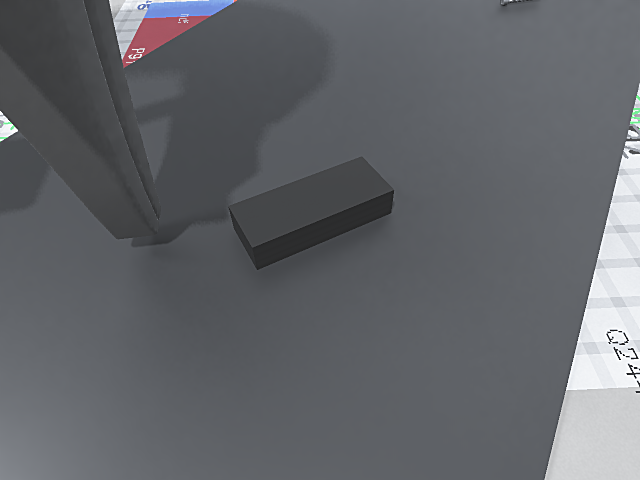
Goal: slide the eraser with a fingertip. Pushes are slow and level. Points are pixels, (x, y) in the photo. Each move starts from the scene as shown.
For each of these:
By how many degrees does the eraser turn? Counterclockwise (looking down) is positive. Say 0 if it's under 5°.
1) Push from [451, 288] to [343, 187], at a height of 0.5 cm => 42
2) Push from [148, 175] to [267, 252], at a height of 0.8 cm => 34
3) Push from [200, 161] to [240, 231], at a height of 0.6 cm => 25
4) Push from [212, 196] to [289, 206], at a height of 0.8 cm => 27
